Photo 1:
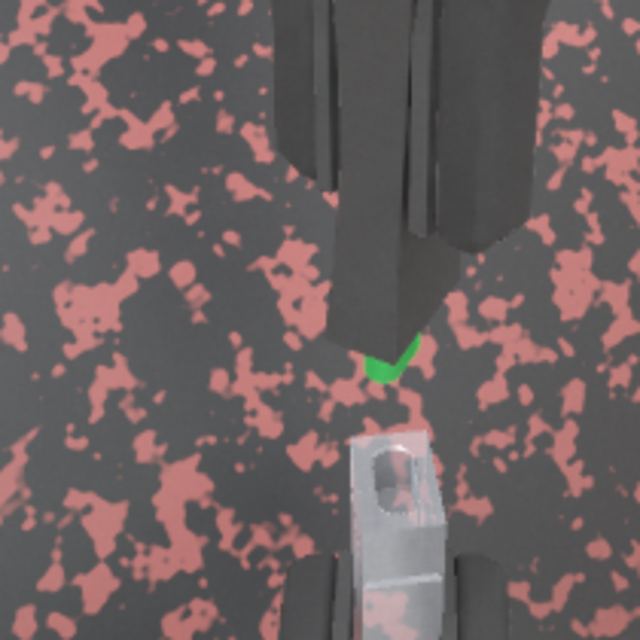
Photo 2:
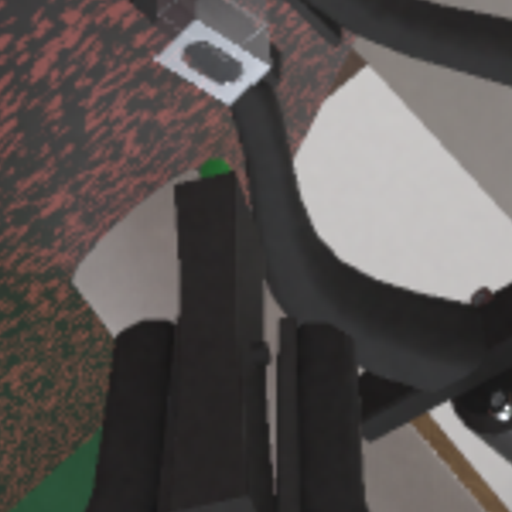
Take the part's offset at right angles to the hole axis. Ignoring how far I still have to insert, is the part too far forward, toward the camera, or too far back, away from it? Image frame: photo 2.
It's too far back.
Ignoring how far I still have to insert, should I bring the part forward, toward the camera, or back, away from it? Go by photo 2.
I should bring it forward.
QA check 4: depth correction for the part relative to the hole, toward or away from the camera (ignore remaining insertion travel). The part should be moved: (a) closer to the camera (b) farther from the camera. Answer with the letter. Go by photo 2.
a
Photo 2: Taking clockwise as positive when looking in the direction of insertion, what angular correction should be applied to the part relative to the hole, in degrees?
-34°
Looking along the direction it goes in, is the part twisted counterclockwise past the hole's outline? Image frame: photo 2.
No.
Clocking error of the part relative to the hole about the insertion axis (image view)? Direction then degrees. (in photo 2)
CW 34 deg
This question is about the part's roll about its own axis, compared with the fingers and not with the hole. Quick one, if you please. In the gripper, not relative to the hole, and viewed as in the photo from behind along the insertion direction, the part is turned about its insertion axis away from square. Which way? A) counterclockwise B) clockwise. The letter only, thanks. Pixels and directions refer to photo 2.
A
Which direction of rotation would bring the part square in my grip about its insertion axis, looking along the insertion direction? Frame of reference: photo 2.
Clockwise
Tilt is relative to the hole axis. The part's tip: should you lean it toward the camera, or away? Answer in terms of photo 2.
toward
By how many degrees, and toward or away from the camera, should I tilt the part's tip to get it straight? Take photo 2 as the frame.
2 degrees, toward the camera.
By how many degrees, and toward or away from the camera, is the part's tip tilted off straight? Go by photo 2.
2 degrees, away from the camera.
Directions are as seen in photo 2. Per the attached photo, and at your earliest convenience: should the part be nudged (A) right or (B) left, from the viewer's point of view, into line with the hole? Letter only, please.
B
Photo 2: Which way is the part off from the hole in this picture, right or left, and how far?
Right, 0.7 mm
